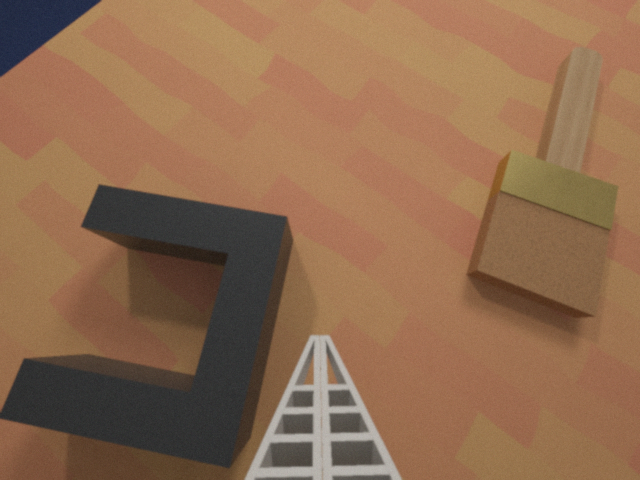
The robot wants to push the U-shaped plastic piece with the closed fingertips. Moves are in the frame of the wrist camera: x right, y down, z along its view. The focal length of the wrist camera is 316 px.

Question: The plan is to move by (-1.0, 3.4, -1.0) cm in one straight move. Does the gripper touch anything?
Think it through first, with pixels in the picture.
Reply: Path of the gripper's tip: (319, 341) to (294, 437)
Height above the table: 2.2 cm to 2.2 cm
Nothing is in the way.
Answer: No.

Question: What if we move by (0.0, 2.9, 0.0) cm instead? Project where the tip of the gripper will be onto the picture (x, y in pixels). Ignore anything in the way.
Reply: (319, 411)

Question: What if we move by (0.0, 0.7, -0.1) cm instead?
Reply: (319, 359)

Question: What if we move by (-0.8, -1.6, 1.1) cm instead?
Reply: (301, 298)
